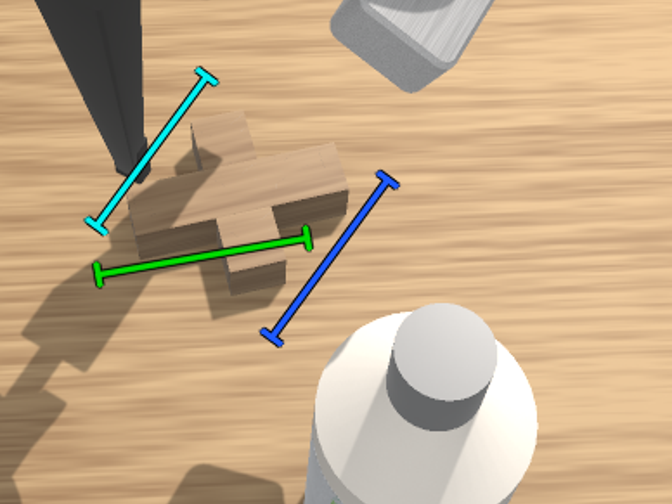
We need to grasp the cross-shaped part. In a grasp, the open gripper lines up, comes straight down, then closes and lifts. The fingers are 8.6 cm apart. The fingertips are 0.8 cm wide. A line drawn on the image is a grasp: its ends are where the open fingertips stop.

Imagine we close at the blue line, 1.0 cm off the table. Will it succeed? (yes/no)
no
